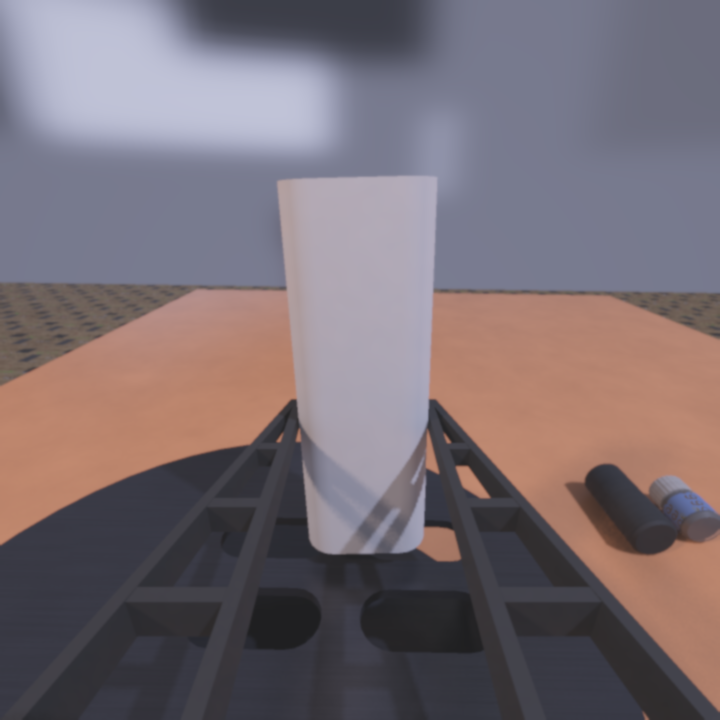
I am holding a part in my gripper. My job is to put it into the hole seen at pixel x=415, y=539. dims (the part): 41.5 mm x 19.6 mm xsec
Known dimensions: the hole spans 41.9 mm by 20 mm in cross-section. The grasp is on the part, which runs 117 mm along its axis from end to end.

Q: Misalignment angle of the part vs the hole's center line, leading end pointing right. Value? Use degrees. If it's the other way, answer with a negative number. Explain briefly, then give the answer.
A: Leading end at (366, 531)
50 mm back along its center line: (363, 409)
If it were straight, that would be at (368, 411)
The difference has a component of 5.3 px left
At about 3.12 px/mm, that's 5.3 / 3.12 = 1.7 mm
Its top leans asin(1.7 / 50) = 2° that way, so its leading end points right
=> 2

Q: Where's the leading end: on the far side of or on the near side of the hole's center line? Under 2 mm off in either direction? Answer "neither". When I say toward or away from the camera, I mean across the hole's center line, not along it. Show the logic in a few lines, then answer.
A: Leading end at (366, 531), hole at (415, 539)
Gap along the axis ≈ 8.4 mm
Pushed straight in, it lands at (366, 549)
Its miss has a component of 14.5 px to the near side
Scale that way ≈ 2.08 px/mm
Offset = 14.5 / 2.08 = 7.0 mm
=> near side

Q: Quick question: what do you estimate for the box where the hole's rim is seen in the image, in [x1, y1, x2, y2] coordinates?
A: [362, 519, 470, 561]

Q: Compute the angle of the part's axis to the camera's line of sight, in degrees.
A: 46°
